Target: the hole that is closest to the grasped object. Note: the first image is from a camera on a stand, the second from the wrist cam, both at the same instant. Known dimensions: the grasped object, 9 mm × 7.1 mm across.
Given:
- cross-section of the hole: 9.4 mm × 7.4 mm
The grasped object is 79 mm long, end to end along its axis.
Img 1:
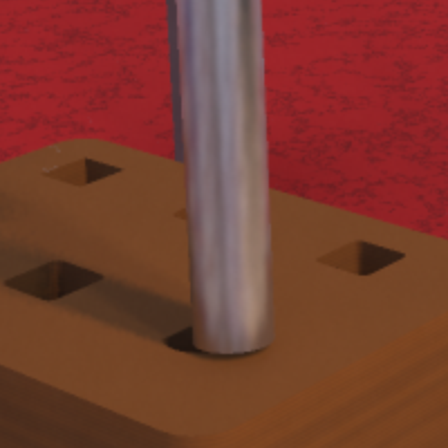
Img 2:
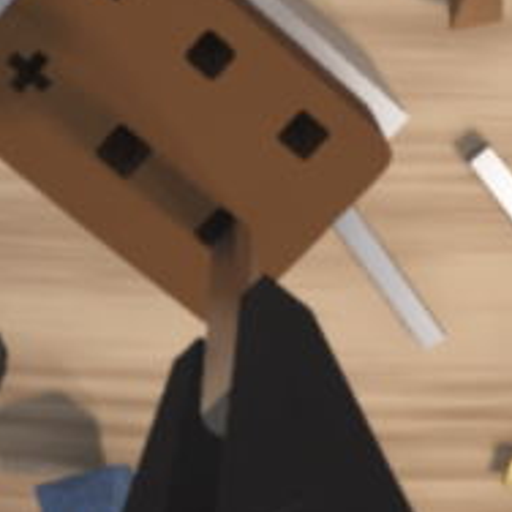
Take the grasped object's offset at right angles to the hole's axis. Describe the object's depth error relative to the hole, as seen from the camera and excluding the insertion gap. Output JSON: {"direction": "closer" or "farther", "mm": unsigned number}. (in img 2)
{"direction": "farther", "mm": 2.9}
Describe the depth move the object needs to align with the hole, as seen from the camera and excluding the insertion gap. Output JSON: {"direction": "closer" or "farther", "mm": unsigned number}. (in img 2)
{"direction": "closer", "mm": 2.9}
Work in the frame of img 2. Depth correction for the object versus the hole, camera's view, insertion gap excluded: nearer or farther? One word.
nearer
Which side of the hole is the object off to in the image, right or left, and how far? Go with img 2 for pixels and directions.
Right, 3.5 mm
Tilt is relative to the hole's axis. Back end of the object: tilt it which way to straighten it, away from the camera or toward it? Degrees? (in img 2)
Away from the camera, 6°
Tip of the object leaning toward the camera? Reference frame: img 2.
No
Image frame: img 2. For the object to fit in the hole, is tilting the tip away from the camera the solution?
No
